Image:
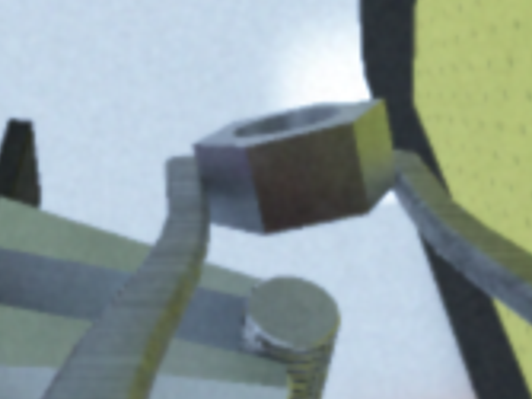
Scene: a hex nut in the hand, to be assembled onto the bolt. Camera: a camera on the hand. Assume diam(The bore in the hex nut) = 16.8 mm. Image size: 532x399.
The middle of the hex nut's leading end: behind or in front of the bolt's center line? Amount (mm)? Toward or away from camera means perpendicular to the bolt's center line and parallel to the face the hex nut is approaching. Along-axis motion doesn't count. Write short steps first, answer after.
Leading end at (302, 205), bolt at (292, 308)
Gap along the axis ≈ 16.2 mm
Pushed straight on, it lands at (290, 275)
Its miss has a component of 31.8 px away from the viewer
Scale that way ≈ 4.35 px/mm
Offset = 31.8 / 4.35 = 7.3 mm
=> Behind, 7.3 mm
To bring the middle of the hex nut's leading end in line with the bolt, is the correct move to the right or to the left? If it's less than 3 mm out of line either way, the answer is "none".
none
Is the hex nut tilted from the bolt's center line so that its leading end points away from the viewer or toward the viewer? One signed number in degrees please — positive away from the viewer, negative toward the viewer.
-24
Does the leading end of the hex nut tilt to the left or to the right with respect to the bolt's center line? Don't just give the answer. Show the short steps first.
Leading end at (302, 205)
10 mm back along its center line: (290, 144)
If it were straight, that would be at (311, 155)
The difference has a component of 23.4 px to the left
At about 6.76 px/mm, that's 23.4 / 6.76 = 3.5 mm
Its rear end leans asin(3.5 / 10) = 20° that way, so its leading end points to the right
=> Right
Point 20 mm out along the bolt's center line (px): (308, 219)
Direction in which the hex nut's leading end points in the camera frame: [0.25, 0.95, 0.20]
